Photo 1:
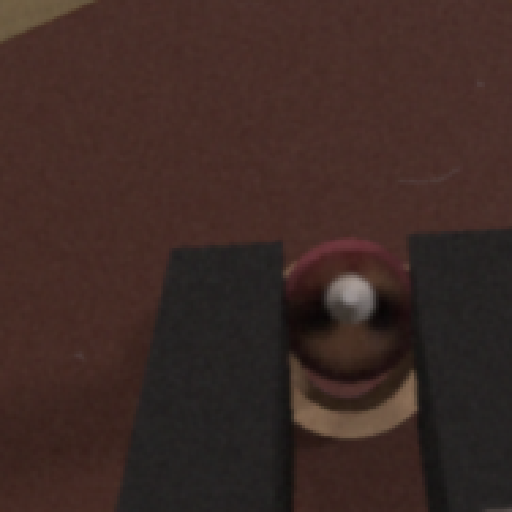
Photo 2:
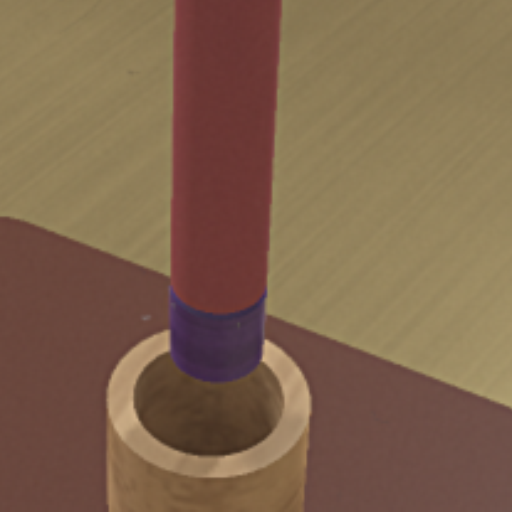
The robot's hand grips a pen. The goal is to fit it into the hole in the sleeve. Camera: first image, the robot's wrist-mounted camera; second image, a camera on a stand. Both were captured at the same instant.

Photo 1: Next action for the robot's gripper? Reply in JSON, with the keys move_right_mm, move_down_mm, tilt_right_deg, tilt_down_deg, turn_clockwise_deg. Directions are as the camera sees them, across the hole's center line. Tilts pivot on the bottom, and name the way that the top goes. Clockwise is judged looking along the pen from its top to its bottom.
{"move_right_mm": 0.4, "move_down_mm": -1.6, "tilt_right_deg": 0, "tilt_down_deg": 0, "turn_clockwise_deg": 0}
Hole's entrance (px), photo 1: (348, 340)
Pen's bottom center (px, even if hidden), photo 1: (345, 352)
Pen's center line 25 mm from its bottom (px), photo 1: (346, 344)
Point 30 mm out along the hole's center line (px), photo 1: (349, 330)
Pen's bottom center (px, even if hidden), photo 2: (216, 353)
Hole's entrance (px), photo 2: (208, 397)
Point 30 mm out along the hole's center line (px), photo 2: (214, 200)
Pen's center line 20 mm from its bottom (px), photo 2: (220, 219)
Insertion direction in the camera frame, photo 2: [0.00, 0.84, 0.55]
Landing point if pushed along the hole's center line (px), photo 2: (214, 408)
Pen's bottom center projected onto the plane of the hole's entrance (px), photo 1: (345, 354)
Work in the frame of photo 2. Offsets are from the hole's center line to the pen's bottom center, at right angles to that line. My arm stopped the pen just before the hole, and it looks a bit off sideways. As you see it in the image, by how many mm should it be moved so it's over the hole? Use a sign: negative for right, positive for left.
+0.7 mm
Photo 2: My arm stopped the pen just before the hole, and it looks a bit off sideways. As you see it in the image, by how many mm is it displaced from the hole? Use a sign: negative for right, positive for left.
-0.7 mm
